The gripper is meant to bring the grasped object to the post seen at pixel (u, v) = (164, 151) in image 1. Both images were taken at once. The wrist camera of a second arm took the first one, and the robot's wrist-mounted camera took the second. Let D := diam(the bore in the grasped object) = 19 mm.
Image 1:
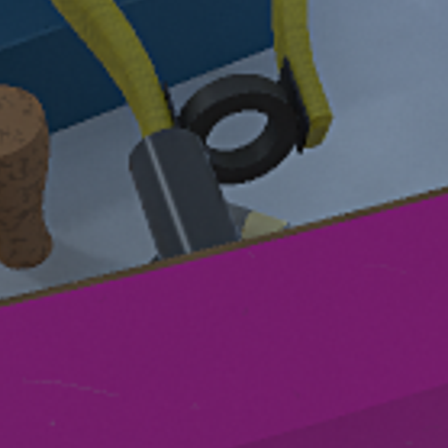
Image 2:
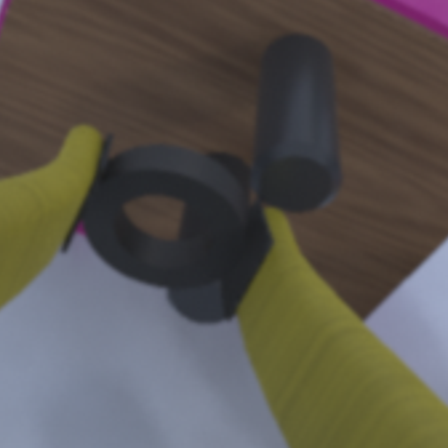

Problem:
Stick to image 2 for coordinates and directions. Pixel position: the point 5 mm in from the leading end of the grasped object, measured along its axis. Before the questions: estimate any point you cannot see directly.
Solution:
[164, 223]
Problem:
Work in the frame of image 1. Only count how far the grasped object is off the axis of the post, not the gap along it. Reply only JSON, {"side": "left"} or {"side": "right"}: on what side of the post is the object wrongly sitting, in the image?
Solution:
{"side": "right"}
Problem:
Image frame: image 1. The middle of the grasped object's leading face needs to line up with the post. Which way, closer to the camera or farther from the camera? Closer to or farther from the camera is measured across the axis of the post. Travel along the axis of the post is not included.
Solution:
closer
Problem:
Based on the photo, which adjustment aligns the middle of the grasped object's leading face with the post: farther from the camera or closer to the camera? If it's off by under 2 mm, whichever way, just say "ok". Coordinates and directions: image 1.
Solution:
closer
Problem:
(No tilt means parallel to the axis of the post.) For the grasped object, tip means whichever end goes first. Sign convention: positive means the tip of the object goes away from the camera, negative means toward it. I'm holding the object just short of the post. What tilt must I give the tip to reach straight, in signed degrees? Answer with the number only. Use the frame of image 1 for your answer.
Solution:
3
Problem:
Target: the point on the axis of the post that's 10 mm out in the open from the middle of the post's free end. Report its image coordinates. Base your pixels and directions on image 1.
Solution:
[154, 124]
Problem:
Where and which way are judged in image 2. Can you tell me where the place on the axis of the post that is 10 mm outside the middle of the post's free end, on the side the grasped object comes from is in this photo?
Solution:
[295, 217]
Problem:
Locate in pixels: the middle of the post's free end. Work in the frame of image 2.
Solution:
[295, 184]
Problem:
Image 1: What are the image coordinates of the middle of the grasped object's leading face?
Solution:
[241, 140]
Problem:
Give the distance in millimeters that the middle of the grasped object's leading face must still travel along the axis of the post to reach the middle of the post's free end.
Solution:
8.8 mm
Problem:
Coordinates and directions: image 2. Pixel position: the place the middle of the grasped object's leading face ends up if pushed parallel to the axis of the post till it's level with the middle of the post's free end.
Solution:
[175, 178]
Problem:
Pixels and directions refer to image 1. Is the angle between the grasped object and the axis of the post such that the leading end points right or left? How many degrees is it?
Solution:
0°
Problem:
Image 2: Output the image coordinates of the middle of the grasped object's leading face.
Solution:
[169, 206]
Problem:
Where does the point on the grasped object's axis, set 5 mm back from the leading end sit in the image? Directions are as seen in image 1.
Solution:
[235, 128]
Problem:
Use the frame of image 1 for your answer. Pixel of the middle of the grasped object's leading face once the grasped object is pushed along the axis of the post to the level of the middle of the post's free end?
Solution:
[251, 163]
